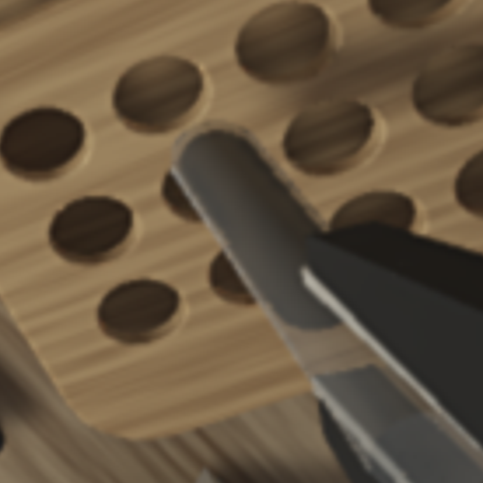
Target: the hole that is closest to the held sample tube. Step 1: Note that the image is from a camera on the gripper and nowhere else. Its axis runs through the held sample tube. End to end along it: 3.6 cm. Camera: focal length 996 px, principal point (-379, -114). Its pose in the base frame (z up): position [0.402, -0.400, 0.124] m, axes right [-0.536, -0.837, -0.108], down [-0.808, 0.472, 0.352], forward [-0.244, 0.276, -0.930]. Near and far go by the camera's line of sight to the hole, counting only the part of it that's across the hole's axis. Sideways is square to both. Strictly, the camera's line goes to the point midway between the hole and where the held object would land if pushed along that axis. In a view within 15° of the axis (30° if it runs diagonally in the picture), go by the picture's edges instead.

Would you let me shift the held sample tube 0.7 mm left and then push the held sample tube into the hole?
Yes. It's already straight, so go ahead.
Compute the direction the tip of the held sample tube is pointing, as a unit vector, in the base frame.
[0.00, 0.00, -1.00]
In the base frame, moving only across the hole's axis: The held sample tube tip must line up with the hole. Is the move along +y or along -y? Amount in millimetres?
0.7 mm +y
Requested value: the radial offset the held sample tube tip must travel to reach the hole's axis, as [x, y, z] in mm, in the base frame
[0.1, 0.7, 0.0]
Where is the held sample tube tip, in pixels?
(211, 152)
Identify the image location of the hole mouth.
(162, 96)
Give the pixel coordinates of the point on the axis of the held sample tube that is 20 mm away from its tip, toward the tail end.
(313, 290)
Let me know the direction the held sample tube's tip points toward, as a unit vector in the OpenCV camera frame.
[0.11, -0.35, 0.93]
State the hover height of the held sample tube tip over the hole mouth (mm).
11.2
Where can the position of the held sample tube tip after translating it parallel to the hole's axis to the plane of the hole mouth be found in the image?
(168, 94)
